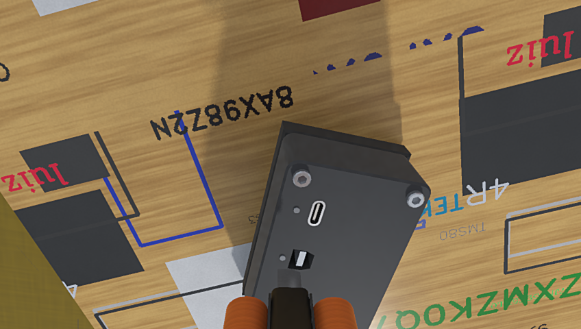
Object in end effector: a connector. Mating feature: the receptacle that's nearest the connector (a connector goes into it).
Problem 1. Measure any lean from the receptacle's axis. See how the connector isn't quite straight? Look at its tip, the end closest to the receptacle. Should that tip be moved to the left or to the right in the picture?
Left
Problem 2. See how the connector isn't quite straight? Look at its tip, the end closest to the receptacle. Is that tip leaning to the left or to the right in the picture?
Right
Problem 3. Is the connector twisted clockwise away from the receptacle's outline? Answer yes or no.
No
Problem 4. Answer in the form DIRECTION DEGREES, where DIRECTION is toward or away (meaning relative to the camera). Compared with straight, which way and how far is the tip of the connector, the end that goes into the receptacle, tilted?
away 7.1
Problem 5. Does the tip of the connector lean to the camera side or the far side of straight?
It leans to the far side, by 7.1°.
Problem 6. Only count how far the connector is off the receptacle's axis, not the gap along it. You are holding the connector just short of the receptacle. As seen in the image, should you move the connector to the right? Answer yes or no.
Yes
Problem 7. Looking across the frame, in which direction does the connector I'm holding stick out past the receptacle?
To the left.
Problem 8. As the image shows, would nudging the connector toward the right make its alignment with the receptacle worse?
No
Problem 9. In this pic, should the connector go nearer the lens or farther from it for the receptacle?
Farther
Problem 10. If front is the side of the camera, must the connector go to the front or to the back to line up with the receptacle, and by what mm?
To the back, 3 mm.
